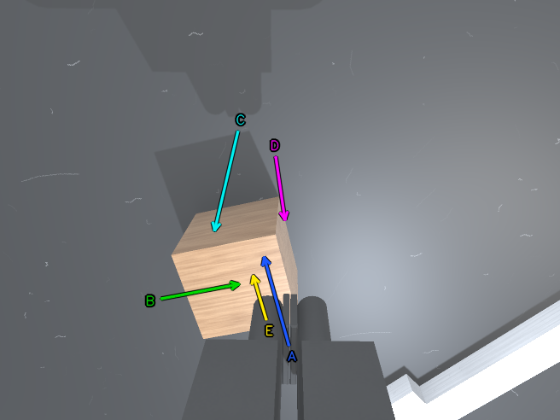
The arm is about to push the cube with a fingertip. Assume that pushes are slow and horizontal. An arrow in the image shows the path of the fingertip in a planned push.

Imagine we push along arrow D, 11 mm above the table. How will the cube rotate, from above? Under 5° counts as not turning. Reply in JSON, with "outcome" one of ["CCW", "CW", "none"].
{"outcome": "CW"}
